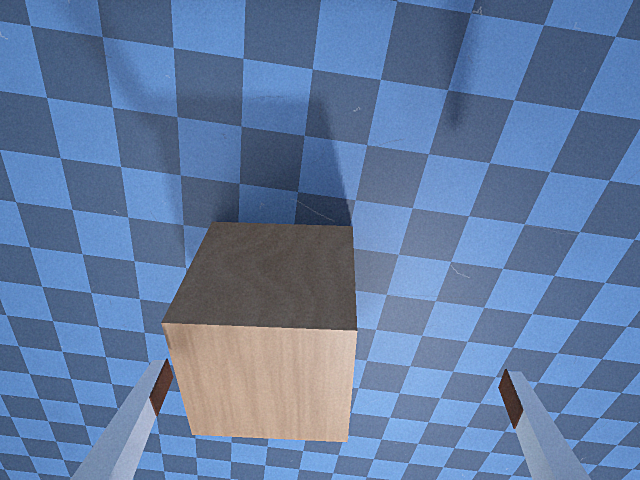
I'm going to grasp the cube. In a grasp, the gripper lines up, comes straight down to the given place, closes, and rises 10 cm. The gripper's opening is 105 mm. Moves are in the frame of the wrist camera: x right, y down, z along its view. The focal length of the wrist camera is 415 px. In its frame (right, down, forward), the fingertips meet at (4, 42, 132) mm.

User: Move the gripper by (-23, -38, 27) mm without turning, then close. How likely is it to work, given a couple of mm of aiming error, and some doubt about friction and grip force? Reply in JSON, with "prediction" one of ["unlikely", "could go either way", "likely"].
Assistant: {"prediction": "likely"}

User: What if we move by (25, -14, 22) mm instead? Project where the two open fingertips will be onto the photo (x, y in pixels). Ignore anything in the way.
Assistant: (259, 313) and (544, 320)

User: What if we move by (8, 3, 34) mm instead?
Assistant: (221, 348) and (483, 356)
